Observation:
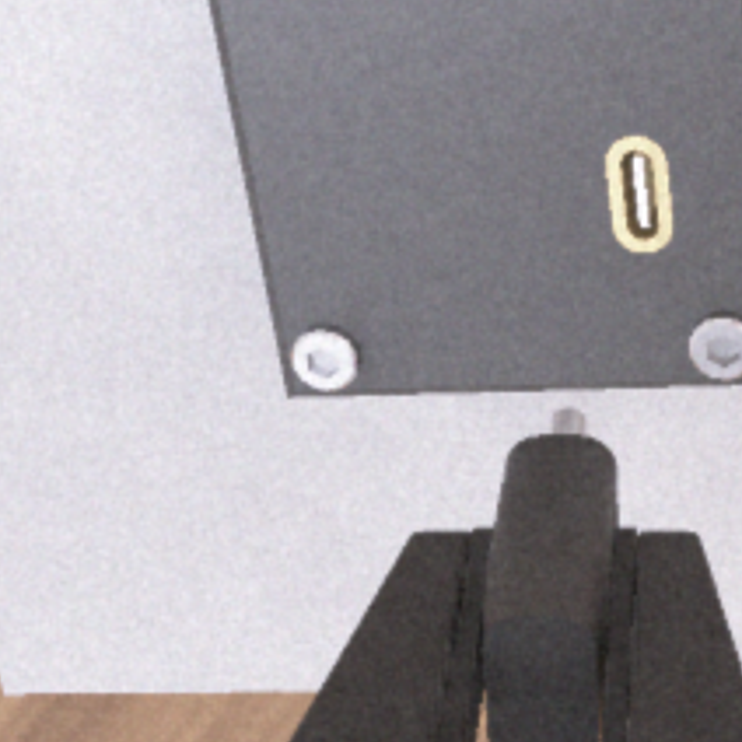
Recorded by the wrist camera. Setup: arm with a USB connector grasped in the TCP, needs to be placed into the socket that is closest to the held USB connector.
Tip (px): (570, 457)
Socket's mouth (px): (639, 195)
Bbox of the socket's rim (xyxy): [620, 149, 659, 240]
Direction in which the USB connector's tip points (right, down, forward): [0.00, -0.44, 0.90]
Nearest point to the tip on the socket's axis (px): (568, 419)
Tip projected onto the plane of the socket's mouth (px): (640, 226)
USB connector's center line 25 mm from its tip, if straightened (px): (503, 677)
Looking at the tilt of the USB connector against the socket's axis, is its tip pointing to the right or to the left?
Left
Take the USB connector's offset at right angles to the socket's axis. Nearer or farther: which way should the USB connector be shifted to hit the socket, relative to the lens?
Nearer
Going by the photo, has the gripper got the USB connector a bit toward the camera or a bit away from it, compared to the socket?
A bit away from the camera, 3 mm.
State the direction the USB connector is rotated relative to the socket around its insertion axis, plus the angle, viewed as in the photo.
clockwise, 5°
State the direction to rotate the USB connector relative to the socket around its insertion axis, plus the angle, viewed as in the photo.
counterclockwise, 5°
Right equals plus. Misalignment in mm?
1 mm
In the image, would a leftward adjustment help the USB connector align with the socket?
Yes
